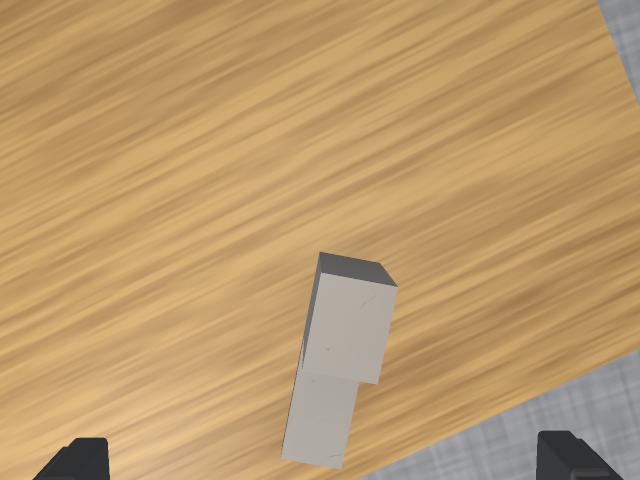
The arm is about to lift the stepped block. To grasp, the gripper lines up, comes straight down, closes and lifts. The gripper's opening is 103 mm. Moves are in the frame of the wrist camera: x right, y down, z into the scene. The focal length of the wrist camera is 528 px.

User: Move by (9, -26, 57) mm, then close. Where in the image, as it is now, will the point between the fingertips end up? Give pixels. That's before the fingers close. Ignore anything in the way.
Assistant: (347, 325)

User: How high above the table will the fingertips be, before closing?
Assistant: 41 mm

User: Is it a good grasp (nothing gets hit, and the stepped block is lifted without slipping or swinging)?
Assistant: Yes.

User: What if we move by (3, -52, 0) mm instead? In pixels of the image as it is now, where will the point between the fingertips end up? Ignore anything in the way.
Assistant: (335, 255)

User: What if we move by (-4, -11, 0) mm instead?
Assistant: (305, 427)
